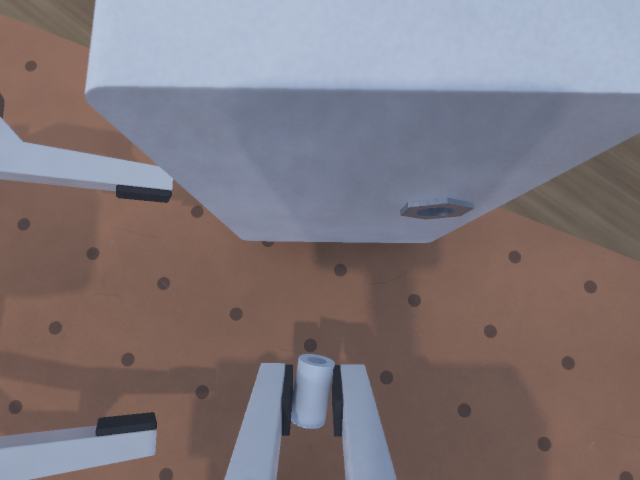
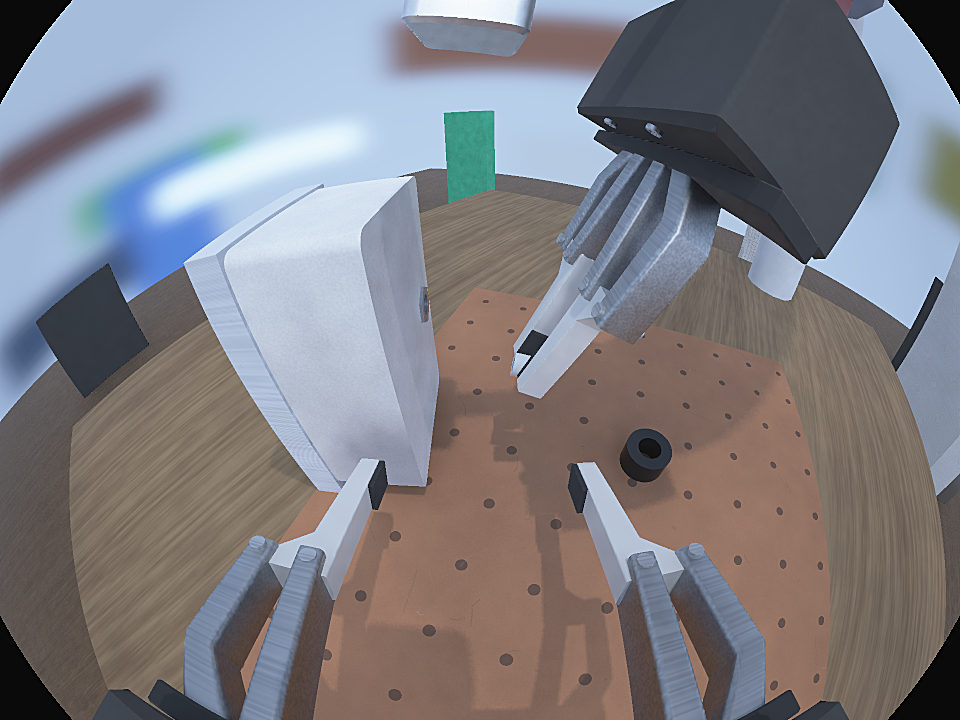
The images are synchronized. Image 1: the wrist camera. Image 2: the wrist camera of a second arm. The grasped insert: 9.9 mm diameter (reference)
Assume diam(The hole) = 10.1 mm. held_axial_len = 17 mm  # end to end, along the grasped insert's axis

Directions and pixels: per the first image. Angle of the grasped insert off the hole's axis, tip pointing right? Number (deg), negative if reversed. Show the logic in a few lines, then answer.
Tip at (316, 360)
10 mm back along its center line: (310, 396)
If it were straight, that would be at (316, 398)
The difference has a component of 6.4 px left
At about 3.66 px/mm, that's 6.4 / 3.66 = 1.7 mm
Its rear end leans asin(1.7 / 10) = 10° that way, so its tip points right
So: +10
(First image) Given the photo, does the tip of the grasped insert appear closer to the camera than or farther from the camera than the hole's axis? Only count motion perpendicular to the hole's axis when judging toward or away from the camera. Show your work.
The first image: tip at (316, 360), hole at (435, 212)
The second image: tip at (513, 364), hole at (425, 304)
Let g be the gap along the axis, d the offset away from the first image's camera, and s the offset to the right in the first image
s ≈ -31.9 mm
In the first image it looks 38.7 mm out along the axis: 0.98 g + 0.21 d + 0.03 s = 38.7
In the second image it looks 25.4 mm across the axis (down is positive): 0.76 d - 0.64 s = 25.4
Solving: g = 39.1 mm, d = 6.6 mm
So: farther
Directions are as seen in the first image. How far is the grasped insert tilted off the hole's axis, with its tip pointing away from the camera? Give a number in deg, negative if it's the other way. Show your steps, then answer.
If it were straight, the grasped insert would be seen about 98° from end-on
It's seen about 107° from end-on
Its rear end leans 107 - 98 = 9° farther from the camera, so its tip points closer to the camera
So: -9
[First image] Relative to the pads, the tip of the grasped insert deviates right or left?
right
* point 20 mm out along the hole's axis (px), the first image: (438, 288)
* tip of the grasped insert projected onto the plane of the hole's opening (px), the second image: (419, 365)
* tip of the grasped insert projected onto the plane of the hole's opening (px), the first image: (318, 219)
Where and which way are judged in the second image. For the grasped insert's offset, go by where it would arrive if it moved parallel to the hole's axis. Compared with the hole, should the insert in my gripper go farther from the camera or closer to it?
It should go farther from the camera.
